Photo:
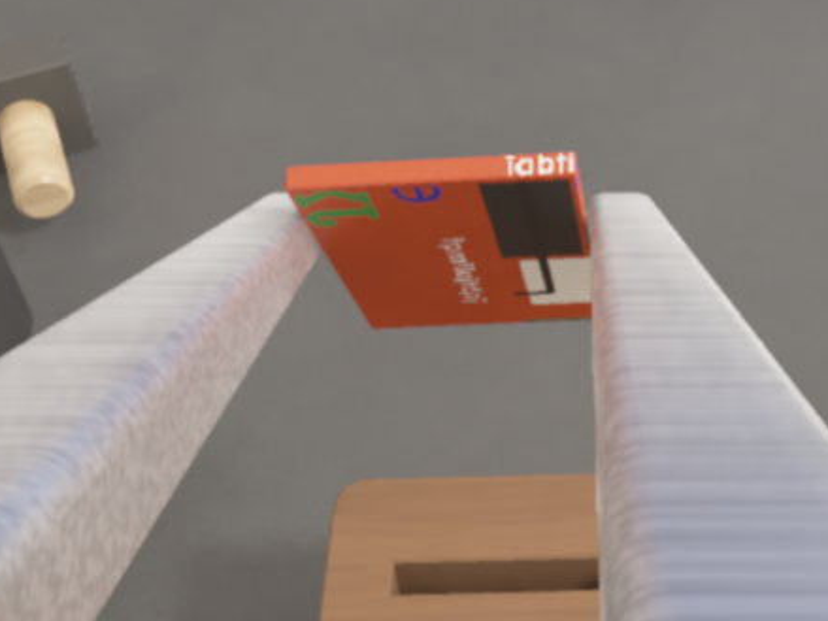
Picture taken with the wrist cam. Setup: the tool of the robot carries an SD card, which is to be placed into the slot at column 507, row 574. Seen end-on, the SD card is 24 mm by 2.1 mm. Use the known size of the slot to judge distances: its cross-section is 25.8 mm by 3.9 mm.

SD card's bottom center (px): (486, 315)
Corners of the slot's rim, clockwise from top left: (392, 561), (622, 555), (624, 587), (390, 594)
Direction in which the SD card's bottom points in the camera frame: [0.08, 0.47, 0.88]
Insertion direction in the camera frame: [0.00, 0.72, 0.69]
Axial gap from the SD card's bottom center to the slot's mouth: 27 mm
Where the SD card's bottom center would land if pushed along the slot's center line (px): (498, 461)
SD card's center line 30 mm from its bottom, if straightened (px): (468, 96)
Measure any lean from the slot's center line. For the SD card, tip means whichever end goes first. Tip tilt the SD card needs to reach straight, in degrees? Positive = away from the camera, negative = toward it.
-17.1°
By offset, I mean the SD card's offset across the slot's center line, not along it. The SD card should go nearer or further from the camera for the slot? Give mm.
Nearer, 15 mm.
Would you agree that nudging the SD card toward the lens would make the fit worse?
No
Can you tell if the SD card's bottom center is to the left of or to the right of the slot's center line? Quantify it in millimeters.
0 mm
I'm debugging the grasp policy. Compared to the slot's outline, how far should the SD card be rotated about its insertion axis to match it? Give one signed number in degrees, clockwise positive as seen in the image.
-1.6°
